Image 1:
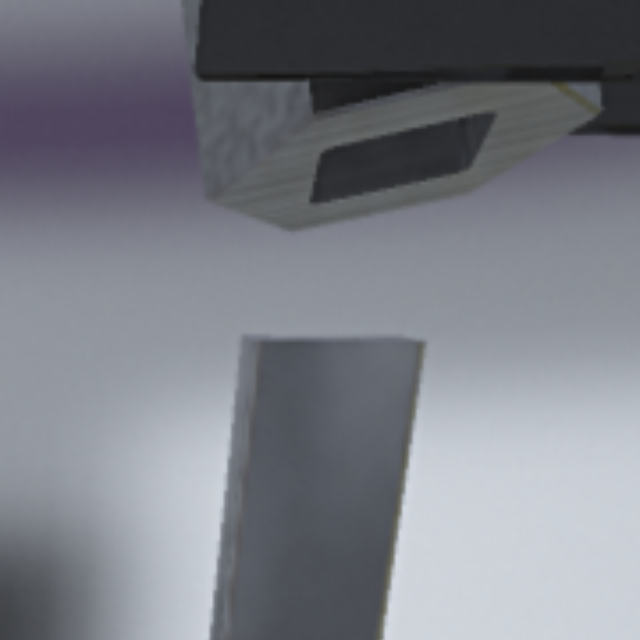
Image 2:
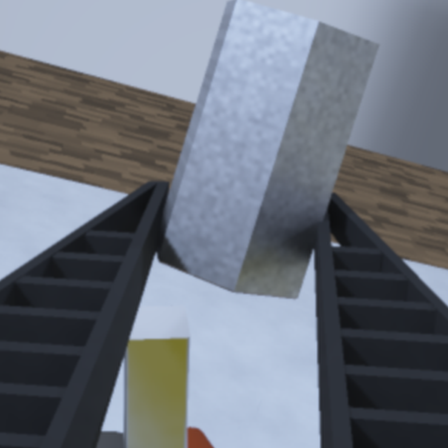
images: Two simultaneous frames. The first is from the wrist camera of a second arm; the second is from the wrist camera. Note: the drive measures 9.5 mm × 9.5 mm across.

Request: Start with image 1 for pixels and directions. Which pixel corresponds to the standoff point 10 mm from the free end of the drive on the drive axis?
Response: (352,152)

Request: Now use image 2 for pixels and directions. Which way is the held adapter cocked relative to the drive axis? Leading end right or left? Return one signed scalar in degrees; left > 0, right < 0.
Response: 15.2

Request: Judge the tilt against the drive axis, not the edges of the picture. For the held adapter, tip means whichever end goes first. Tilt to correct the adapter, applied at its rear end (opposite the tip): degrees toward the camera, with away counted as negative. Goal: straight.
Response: 13.3°

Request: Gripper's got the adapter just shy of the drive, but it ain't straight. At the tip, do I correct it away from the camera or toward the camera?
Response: Away

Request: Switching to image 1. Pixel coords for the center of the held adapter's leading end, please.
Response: (397,160)

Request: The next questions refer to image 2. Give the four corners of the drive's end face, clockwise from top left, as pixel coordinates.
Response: (123,307), (185,305), (190,337), (123,339)

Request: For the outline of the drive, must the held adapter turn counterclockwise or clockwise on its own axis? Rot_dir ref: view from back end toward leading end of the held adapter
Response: counterclockwise

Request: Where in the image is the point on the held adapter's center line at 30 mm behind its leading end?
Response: (286,67)

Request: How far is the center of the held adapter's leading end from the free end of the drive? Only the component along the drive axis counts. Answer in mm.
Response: 10.2 mm

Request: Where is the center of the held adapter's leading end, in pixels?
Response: (223,270)

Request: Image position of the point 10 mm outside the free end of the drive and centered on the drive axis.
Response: (156,260)

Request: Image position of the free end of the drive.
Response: (155,322)

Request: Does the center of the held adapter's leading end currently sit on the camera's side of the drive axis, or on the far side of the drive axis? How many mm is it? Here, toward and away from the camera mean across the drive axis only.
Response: camera's side, 3.1 mm

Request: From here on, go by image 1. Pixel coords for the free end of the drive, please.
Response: (329,337)

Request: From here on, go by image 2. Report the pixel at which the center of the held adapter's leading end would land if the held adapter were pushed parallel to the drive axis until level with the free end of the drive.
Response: (220,333)

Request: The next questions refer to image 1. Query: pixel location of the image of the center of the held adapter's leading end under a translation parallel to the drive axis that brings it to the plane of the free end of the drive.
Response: (374,334)
